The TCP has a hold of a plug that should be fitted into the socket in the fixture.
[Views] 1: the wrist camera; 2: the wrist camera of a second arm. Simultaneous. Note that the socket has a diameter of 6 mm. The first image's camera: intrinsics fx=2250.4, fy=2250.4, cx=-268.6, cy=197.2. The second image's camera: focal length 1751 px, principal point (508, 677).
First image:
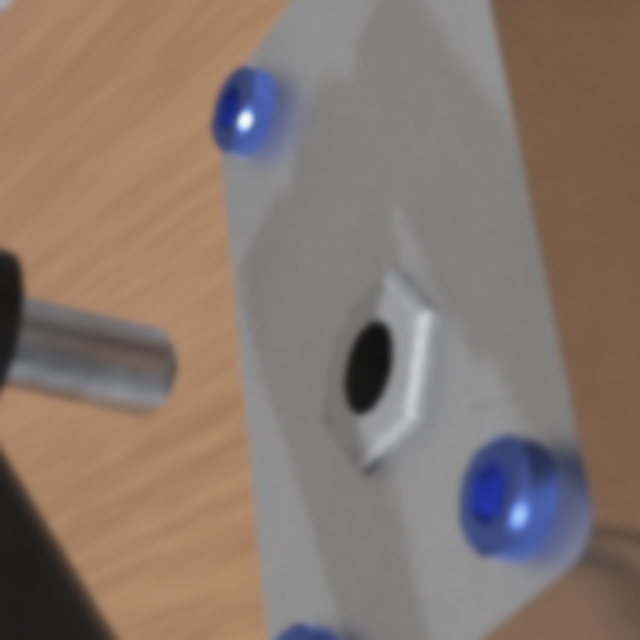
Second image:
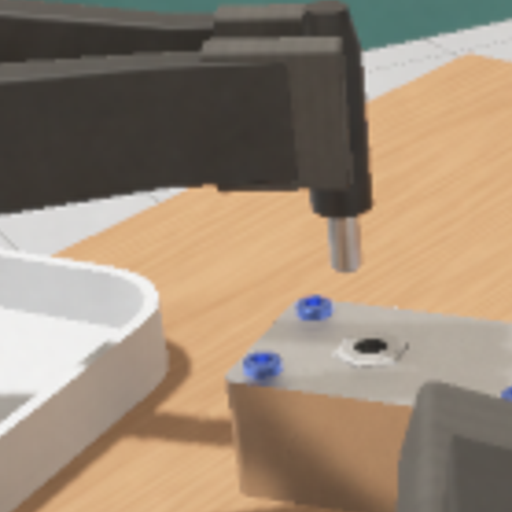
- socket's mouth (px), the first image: (369, 367)
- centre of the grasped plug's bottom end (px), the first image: (163, 375)
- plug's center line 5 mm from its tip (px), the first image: (85, 357)
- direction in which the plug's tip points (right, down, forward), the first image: [0.96, 0.22, 0.19]
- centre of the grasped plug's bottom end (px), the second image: (347, 268)
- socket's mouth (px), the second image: (370, 346)
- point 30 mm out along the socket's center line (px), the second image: (358, 178)
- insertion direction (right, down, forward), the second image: [0.02, 0.80, 0.61]
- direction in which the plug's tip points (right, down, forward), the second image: [0.02, 0.80, 0.61]
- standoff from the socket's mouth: 14 mm
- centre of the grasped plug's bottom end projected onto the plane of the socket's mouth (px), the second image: (353, 342)
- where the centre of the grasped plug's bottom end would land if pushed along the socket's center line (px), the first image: (369, 422)
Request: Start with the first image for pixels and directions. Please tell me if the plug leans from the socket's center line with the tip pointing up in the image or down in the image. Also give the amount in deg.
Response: 0°
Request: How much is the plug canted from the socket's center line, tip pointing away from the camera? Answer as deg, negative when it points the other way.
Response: 0
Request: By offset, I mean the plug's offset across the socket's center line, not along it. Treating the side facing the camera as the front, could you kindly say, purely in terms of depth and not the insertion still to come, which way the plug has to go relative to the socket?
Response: Toward the back
